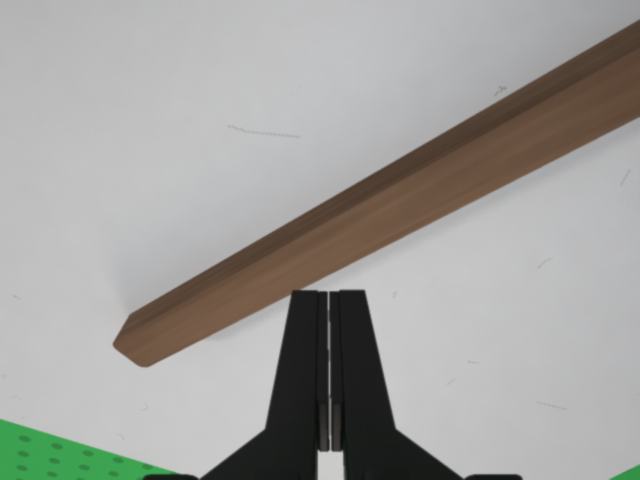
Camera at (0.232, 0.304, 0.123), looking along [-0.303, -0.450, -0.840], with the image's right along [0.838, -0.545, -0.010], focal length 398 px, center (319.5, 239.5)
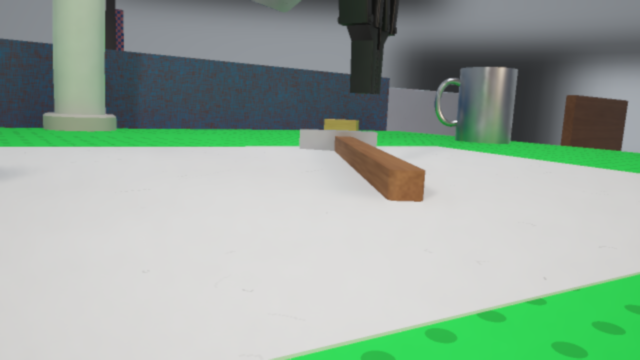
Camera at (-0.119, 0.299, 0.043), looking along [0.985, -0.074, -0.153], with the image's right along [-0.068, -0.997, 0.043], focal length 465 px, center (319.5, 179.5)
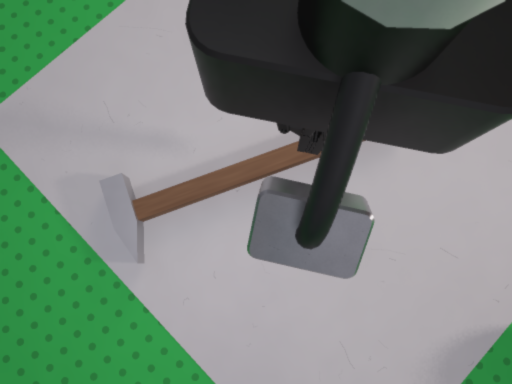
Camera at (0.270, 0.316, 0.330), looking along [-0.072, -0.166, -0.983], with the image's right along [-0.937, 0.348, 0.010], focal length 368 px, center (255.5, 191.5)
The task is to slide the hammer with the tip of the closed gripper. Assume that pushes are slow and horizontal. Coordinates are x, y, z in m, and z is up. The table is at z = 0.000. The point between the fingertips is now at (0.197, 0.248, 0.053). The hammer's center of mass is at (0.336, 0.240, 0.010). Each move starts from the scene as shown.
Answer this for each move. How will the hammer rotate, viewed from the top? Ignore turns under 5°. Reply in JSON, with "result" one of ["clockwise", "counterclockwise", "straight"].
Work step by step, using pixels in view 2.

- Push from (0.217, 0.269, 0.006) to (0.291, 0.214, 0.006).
Center of mass: (347, 143)
Path: (328, 158) to (382, 151)
Looking along the push, its line passes 0.048 m right of the center of mass.
Pushing on the right turns it counterclockwise.
Answer: {"result": "counterclockwise"}

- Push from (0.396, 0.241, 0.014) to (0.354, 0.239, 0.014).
Center of mass: (347, 143)
Path: (339, 134) to (345, 137)
Looking along the push, its line passes 0.001 m left of the center of mass.
That leaves almost no lever to turn it.
Answer: {"result": "straight"}
